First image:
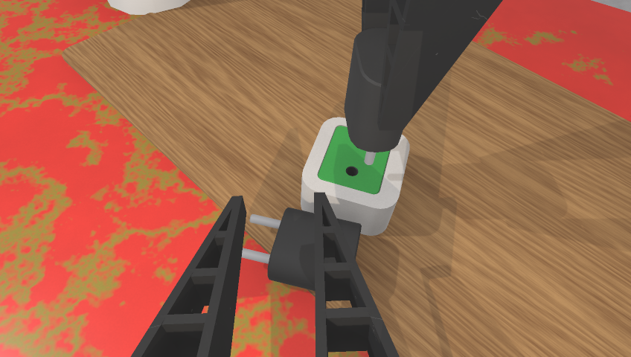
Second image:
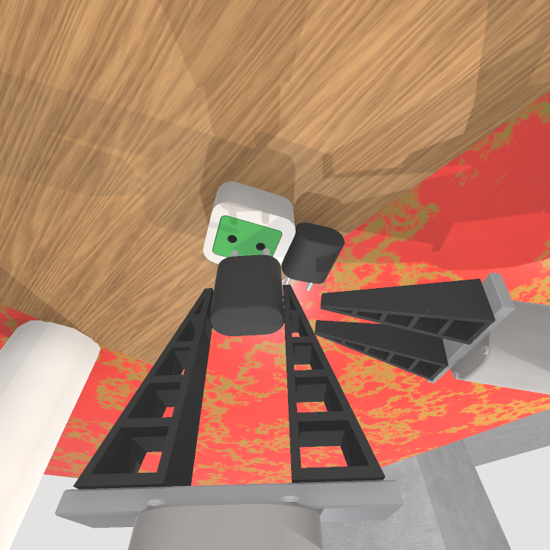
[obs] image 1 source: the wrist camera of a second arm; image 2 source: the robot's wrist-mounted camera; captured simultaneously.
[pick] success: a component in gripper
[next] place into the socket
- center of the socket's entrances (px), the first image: [356, 157]
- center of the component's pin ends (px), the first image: [365, 146]
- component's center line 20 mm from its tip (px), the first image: [372, 118]
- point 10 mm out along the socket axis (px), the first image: [359, 144]
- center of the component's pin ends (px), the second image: [250, 251]
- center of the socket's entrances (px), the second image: [246, 242]
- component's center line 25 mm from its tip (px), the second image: [249, 280]
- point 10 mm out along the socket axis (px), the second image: [245, 252]
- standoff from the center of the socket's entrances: 0.0122 m
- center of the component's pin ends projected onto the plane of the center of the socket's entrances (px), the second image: [251, 239]
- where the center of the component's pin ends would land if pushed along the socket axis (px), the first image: [361, 162]
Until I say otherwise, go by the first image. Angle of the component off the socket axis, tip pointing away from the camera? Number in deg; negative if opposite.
1
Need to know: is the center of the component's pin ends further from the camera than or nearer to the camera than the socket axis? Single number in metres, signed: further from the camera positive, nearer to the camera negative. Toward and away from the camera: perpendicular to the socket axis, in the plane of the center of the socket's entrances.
-0.0026
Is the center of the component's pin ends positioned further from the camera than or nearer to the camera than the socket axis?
nearer
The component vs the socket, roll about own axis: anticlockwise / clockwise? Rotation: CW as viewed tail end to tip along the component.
anticlockwise
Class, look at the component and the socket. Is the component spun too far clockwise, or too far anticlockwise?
anticlockwise
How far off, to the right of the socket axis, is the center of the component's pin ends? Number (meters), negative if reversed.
0.0033
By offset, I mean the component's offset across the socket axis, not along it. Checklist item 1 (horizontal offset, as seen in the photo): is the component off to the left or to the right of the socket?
Right
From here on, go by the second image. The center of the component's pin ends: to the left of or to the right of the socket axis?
right
